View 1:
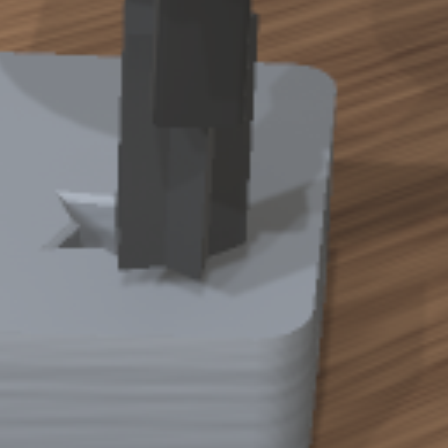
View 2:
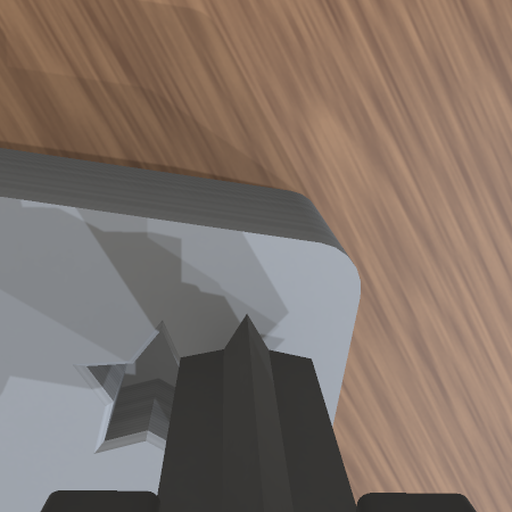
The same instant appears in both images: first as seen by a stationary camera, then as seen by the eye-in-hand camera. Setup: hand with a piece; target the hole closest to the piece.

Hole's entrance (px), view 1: (123, 221)
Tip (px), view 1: (174, 246)
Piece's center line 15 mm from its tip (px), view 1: (179, 146)
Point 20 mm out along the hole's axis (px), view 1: (125, 91)
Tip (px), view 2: (245, 377)
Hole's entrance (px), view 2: (151, 399)
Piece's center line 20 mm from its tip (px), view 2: (252, 492)
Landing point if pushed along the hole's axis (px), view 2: (244, 360)
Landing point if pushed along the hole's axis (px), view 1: (174, 273)
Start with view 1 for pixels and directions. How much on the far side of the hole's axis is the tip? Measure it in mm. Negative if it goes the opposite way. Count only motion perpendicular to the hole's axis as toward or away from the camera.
-12.3
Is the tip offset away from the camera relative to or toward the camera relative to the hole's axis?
Toward
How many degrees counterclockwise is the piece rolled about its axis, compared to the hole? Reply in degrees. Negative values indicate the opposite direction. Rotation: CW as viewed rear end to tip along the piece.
8
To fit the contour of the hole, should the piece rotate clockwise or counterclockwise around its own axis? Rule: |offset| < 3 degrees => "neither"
Clockwise
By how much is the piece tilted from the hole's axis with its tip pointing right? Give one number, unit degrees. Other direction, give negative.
-1
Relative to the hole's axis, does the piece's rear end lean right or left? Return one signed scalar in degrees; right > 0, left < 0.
1
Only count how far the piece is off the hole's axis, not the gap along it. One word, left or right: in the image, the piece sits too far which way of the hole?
right
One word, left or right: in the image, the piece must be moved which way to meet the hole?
left
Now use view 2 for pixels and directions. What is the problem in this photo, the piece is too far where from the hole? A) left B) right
B
